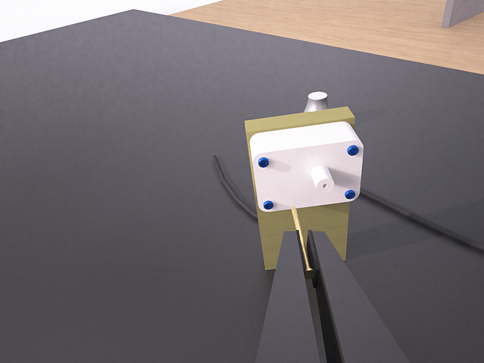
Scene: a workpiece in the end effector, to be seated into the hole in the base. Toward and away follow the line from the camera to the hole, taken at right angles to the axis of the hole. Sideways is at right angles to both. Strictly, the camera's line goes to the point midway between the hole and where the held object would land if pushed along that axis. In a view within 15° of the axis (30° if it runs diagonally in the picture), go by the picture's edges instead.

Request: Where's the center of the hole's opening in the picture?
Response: (325, 186)

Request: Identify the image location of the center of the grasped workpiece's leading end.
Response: (292, 204)

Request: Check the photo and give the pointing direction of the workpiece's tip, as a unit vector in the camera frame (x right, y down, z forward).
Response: [-0.01, -0.53, 0.85]

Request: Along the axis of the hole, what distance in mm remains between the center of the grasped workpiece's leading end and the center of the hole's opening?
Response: 8 mm

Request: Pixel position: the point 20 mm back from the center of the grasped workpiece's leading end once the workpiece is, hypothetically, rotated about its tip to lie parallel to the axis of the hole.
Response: (300, 234)

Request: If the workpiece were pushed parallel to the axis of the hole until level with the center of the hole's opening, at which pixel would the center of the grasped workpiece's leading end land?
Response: (290, 194)

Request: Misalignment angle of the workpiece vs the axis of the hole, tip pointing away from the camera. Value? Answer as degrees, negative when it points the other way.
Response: +4.3

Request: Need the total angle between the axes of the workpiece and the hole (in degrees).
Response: 4.3°
